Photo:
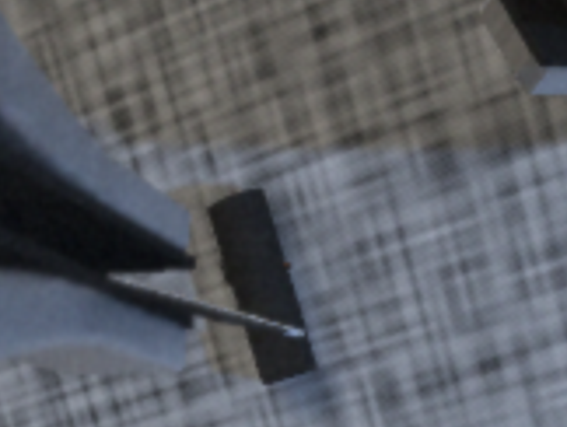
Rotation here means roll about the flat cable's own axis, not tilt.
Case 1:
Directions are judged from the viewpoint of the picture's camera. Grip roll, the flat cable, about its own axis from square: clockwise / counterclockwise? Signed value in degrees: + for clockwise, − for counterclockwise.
+16

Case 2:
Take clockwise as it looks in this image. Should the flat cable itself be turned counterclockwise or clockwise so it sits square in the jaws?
Counterclockwise

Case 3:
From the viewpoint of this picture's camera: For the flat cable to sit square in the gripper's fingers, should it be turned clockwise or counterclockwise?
Counterclockwise
